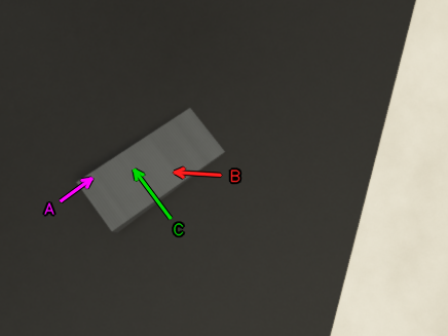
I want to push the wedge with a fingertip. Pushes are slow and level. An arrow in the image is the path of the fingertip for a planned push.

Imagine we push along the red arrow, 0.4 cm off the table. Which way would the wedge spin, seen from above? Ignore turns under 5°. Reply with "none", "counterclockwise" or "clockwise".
counterclockwise
